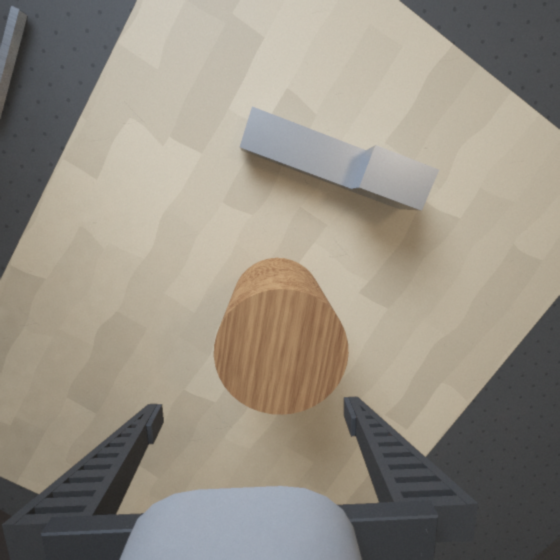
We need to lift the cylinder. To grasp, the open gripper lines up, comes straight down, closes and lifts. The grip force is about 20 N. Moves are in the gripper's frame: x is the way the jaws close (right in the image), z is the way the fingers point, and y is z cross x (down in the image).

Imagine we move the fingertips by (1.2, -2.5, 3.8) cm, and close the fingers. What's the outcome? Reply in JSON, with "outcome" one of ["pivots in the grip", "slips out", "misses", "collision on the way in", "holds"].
{"outcome": "holds"}
